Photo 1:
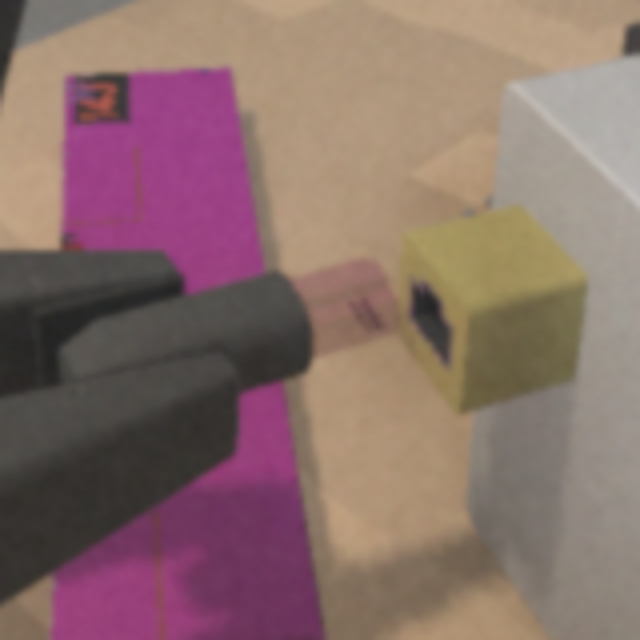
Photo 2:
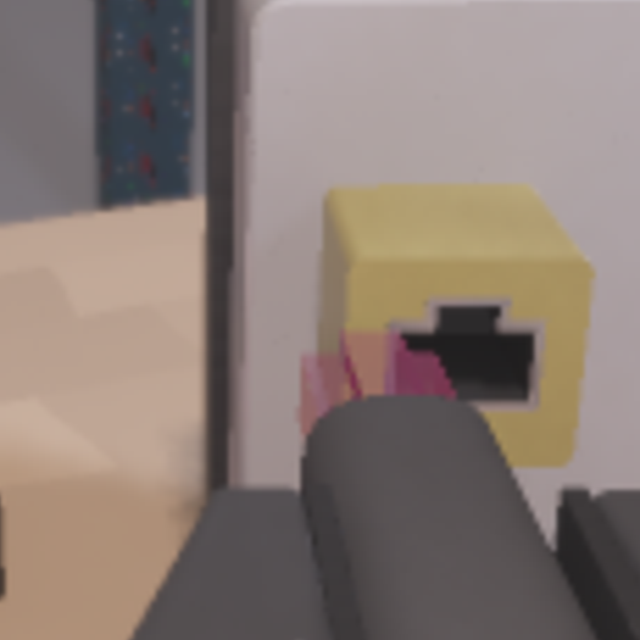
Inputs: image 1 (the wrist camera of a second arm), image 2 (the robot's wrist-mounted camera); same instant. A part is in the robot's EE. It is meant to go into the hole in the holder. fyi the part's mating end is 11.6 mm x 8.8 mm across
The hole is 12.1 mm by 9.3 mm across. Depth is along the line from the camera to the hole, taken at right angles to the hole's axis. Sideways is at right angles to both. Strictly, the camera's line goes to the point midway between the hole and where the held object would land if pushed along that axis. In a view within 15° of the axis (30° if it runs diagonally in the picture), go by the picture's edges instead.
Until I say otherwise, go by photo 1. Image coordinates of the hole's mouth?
(430, 323)

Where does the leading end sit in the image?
(380, 294)

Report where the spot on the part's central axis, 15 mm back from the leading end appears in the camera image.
(293, 320)

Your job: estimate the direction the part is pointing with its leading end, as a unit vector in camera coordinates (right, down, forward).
[0.90, -0.19, 0.39]

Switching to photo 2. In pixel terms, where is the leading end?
(365, 386)

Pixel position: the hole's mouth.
(463, 366)

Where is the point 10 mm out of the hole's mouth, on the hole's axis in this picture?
(487, 417)

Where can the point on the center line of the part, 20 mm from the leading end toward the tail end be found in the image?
(408, 505)

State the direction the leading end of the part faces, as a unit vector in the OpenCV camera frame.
[0.03, -0.37, 0.93]

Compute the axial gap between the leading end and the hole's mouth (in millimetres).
4

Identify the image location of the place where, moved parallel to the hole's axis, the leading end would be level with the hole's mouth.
(360, 367)

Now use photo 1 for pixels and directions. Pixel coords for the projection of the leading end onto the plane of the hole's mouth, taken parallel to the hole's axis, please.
(403, 288)

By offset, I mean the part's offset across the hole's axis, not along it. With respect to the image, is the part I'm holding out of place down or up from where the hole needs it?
up
